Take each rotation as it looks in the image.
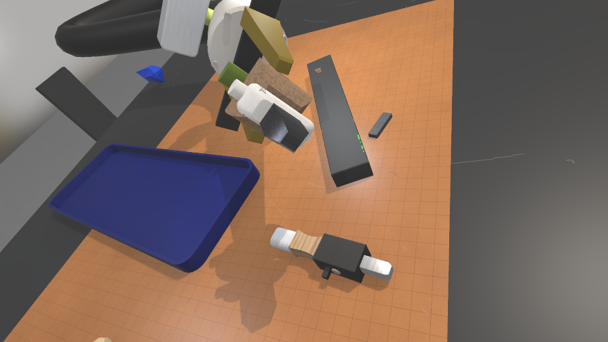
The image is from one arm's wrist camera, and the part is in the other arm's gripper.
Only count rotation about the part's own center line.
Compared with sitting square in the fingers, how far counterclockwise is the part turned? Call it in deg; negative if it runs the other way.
-16
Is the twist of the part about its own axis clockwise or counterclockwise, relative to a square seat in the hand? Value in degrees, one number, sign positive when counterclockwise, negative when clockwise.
-16
